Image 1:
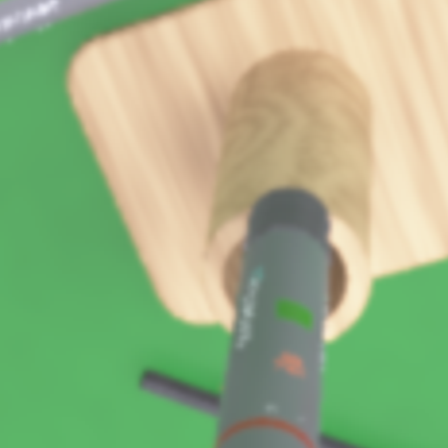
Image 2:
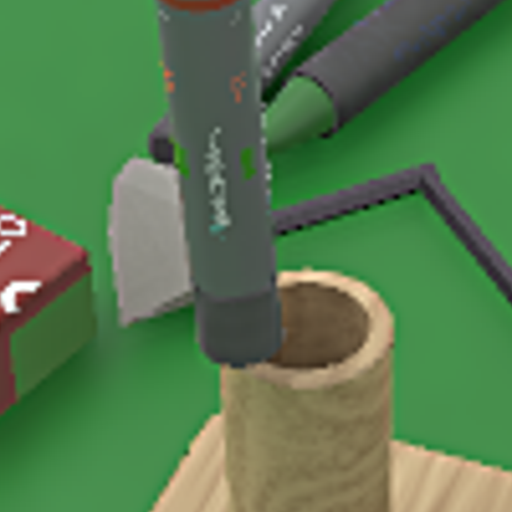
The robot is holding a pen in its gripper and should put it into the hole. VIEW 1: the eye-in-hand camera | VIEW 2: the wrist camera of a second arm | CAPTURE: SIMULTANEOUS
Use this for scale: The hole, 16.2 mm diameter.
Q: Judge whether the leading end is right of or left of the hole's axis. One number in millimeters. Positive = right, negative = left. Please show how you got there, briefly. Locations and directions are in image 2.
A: Leading end at (241, 343), hole at (305, 325)
Gap along the axis ≈ 4.1 mm
Pushed straight in, it lands at (242, 367)
Its miss has a component of 64.2 px left
Scale that way ≈ 8.22 px/mm
Offset = 64.2 / 8.22 = 7.8 mm
Answer: -7.8
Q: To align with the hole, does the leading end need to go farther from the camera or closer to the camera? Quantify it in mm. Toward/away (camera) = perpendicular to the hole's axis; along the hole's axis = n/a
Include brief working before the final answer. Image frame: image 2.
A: Image 2: leading end at (241, 343), hole at (305, 325)
Image 1: leading end at (289, 221), hole at (285, 279)
Let g be the gap along the axis, d the offset away from image 2's camera, and s the offset to the right in image 2
s ≈ -7.8 mm
In image 2 it looks -1.9 mm out along the axis: 0.74 g + 0.67 d + 0.01 s = -1.9
In image 1 it looks 0.0 mm across the axis (right is positive): 0.74 d - 0.68 s = 0.0
Solving: g = 4.0 mm, d = -7.2 mm
Answer: Farther, 7.2 mm
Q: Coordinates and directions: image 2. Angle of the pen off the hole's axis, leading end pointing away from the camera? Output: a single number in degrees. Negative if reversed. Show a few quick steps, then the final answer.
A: If it were straight, the pen would be seen about 47° from end-on
It's seen about 45° from end-on
Its tail end leans 47 - 45 = 2° closer to the camera, so its leading end points farther from the camera
Answer: 2
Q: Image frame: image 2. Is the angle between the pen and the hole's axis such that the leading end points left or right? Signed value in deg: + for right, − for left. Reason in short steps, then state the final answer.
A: Leading end at (241, 343)
30 mm back along its center line: (220, 153)
If it were straight, that would be at (231, 145)
The difference has a component of 10.8 px left
At about 9.03 px/mm, that's 10.8 / 9.03 = 1.2 mm
Its tail end leans asin(1.2 / 30) = 2° that way, so its leading end points right
Answer: 2
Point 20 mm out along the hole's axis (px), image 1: (277, 366)
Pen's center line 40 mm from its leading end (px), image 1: (272, 389)
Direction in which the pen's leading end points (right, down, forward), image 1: [0.13, -0.57, 0.82]
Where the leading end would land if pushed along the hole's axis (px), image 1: (291, 205)
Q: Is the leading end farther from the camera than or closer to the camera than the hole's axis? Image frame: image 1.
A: Closer
